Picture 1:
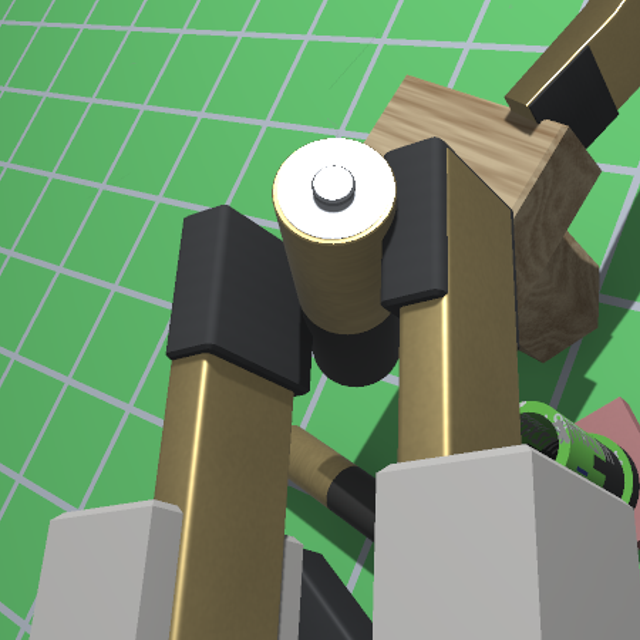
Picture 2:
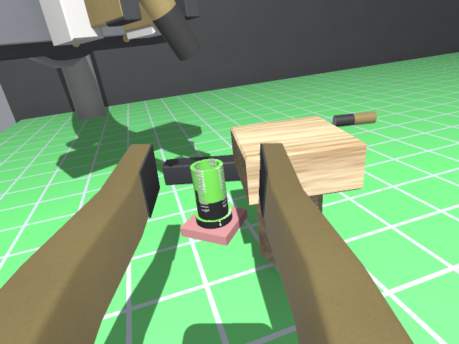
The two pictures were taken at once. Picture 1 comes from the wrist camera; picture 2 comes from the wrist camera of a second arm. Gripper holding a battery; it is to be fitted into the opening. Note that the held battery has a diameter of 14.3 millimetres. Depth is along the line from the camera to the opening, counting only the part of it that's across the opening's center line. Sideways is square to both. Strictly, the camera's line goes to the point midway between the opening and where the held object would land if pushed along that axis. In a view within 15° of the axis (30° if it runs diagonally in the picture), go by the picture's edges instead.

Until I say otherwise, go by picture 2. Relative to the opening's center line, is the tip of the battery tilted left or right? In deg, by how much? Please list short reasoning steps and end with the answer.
Tip at (190, 52)
20 mm back along its center line: (167, 17)
If it were straight, that would be at (184, 10)
The difference has a component of 17.3 px left
At about 2.03 px/mm, that's 17.3 / 2.03 = 8.5 mm
Its tail end leans asin(8.5 / 20) = 25° that way, so its tip points right
=> right, 25°

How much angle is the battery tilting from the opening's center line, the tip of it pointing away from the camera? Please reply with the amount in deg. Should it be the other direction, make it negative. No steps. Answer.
18
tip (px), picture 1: (357, 345)
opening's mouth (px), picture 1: (525, 447)
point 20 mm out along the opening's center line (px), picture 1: (483, 421)
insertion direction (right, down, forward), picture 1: [0.50, 0.41, 0.77]
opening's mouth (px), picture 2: (206, 165)
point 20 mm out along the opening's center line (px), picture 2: (201, 134)
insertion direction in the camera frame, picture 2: [0.10, 0.91, 0.41]
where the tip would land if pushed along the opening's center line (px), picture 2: (206, 164)
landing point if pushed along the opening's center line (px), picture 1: (524, 446)
